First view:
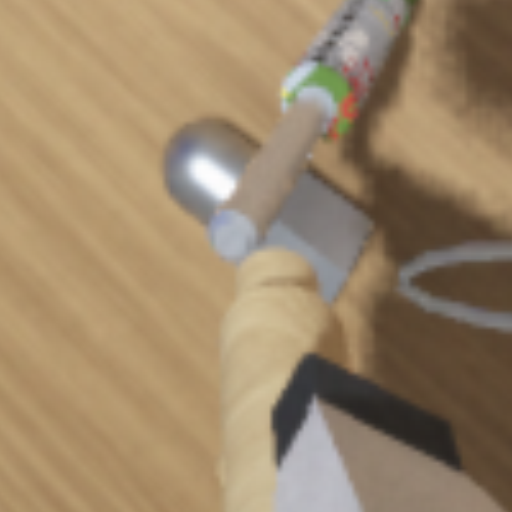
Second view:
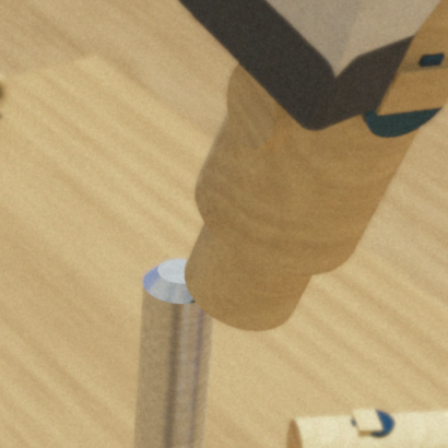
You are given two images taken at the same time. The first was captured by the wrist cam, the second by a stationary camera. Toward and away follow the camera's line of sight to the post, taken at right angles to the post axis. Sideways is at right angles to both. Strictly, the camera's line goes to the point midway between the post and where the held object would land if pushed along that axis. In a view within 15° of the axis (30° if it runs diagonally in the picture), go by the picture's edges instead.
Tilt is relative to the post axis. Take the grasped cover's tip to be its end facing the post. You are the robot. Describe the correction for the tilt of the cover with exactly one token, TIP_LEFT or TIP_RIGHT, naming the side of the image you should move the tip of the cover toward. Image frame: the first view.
TIP_RIGHT
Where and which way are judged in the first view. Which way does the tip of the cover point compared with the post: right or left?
Left
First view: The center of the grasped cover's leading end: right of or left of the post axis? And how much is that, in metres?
right, 0.0087 m
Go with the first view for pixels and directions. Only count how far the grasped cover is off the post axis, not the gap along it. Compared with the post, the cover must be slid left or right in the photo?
Left
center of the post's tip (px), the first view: (230, 241)
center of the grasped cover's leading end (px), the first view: (276, 286)
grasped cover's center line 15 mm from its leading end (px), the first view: (284, 360)
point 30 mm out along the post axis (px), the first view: (164, 346)
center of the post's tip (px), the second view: (180, 271)
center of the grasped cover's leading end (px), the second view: (239, 287)
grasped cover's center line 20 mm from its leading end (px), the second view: (304, 154)
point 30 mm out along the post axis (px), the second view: (198, 18)
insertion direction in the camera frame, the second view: [-0.04, 0.88, 0.48]
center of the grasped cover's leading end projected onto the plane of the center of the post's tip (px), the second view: (237, 306)
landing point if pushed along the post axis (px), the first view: (280, 278)
